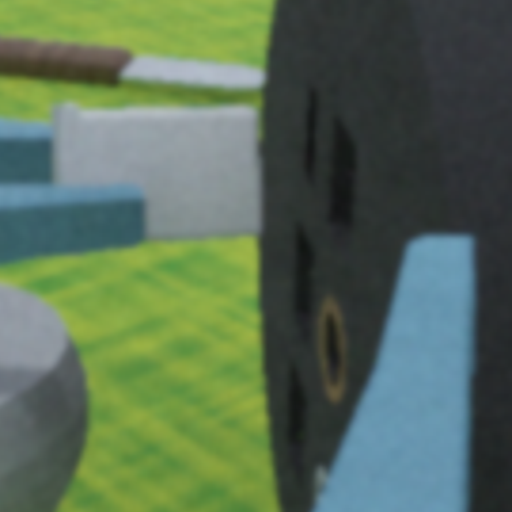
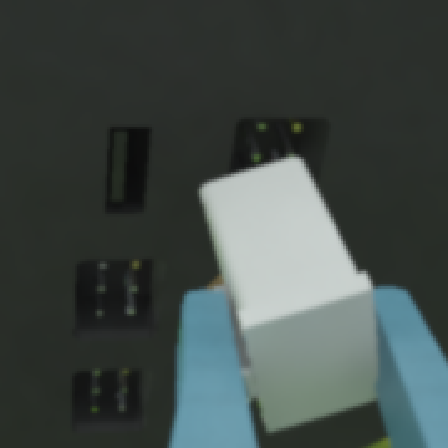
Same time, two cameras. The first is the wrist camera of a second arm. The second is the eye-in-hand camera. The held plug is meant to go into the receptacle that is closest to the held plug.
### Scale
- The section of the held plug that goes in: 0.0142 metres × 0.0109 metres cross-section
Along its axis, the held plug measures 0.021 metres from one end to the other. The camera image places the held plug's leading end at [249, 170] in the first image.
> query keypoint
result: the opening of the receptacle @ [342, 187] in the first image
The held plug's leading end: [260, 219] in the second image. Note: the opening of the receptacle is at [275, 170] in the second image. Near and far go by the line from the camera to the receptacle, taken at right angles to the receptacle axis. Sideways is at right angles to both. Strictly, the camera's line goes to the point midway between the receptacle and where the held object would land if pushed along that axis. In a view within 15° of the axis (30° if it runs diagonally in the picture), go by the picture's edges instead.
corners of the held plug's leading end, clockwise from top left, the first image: [237, 107], [258, 108], [261, 237], [240, 228]
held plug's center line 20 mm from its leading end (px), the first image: [64, 177]
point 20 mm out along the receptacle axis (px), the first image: [161, 194]
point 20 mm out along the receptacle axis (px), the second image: [319, 291]
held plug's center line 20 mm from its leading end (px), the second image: [315, 360]
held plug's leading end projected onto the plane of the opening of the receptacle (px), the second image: [242, 164]
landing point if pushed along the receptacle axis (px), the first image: [334, 167]

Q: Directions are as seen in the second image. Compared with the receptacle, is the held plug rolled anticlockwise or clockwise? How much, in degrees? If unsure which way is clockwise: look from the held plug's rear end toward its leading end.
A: anticlockwise, 18 deg

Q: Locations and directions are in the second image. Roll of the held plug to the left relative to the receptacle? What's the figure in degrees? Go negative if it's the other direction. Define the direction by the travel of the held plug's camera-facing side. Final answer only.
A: +18

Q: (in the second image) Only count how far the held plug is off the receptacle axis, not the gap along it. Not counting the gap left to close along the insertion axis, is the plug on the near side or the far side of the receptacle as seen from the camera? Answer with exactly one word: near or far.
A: near

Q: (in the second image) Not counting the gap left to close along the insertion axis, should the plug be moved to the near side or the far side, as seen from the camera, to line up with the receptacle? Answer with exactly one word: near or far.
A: far

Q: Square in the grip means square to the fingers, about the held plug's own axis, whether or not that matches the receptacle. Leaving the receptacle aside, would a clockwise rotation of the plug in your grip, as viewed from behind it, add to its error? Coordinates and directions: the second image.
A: No

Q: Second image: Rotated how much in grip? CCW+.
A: +18°

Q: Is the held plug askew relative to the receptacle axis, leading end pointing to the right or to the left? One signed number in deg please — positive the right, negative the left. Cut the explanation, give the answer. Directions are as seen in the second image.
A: -3
